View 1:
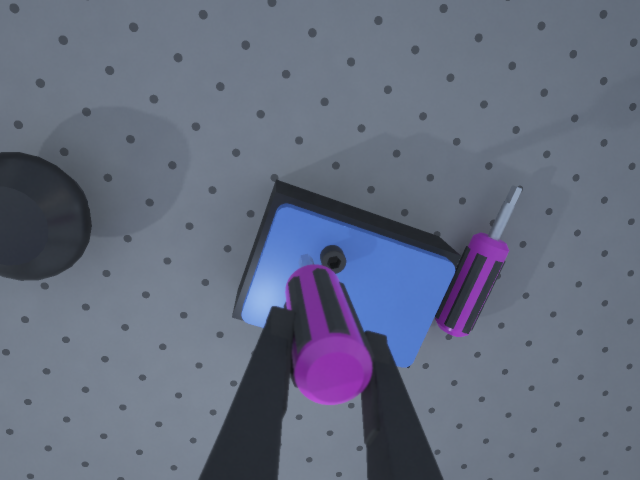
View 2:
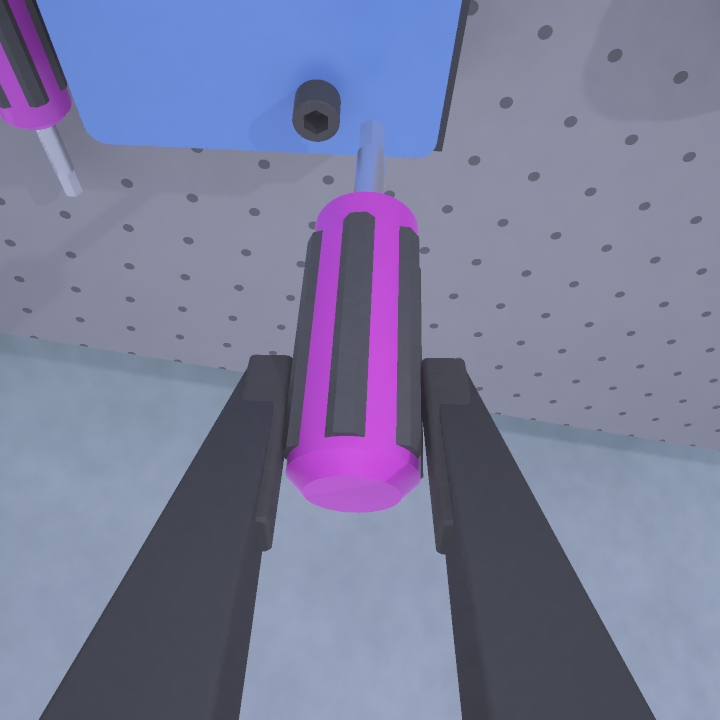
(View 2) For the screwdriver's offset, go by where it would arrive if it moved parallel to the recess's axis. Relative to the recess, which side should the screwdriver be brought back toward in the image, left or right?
Left
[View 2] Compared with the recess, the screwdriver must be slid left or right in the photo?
Left
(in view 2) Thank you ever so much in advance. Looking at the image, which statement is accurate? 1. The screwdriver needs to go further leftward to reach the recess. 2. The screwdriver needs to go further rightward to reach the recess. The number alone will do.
1
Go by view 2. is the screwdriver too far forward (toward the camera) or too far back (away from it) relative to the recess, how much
too far forward, 1.9 mm
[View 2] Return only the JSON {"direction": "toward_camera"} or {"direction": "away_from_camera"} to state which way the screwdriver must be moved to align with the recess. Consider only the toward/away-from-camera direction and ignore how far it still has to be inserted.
{"direction": "away_from_camera"}
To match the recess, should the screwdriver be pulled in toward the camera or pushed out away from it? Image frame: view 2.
Pushed out
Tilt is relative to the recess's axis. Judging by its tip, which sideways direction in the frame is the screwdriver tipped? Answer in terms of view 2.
Right
